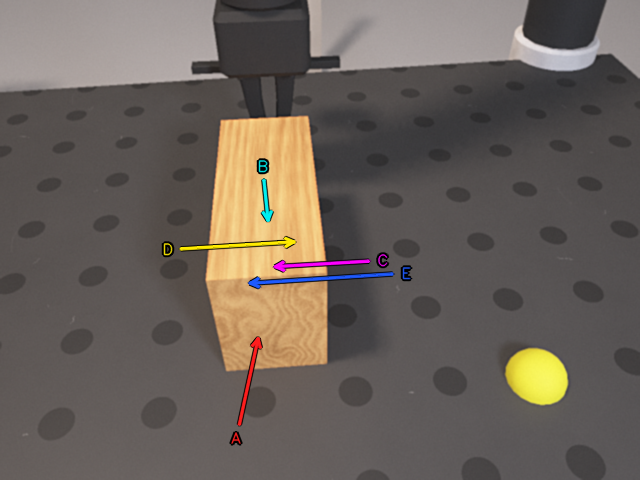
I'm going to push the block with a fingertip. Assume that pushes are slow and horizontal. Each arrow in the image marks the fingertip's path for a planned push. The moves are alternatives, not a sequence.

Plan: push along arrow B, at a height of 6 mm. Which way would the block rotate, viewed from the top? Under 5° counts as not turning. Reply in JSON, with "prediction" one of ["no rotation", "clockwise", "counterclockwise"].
{"prediction": "no rotation"}

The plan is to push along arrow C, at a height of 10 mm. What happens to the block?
It slides along with almost no turn.

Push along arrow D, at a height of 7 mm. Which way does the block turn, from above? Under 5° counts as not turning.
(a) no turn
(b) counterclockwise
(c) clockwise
c

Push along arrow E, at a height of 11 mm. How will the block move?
It slides, and turns clockwise by about 35° (seen from above).
